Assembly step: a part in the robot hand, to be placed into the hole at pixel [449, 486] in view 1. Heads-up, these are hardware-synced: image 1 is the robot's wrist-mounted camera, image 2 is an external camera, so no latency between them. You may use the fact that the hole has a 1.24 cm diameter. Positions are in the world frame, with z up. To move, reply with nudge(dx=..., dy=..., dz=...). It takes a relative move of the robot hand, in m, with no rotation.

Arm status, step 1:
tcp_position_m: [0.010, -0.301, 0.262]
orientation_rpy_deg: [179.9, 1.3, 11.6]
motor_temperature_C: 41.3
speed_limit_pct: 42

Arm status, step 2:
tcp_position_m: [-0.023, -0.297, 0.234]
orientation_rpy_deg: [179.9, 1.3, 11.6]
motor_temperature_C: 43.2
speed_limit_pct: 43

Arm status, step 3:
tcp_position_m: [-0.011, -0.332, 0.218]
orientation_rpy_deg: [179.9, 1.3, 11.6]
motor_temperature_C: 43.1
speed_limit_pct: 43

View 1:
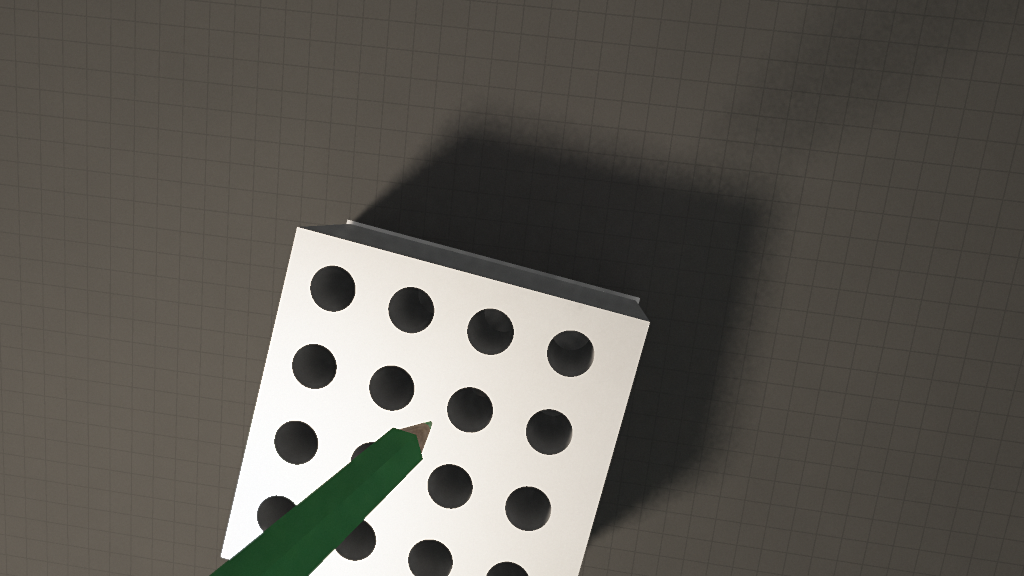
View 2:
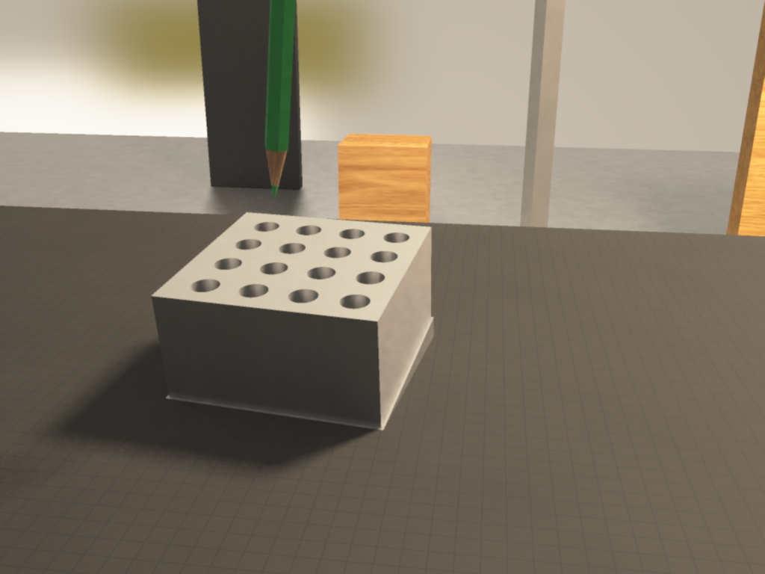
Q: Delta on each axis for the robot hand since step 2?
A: [0.012, -0.035, -0.016]
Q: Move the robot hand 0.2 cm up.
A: nudge(dx=0.000, dy=0.000, dz=0.002)
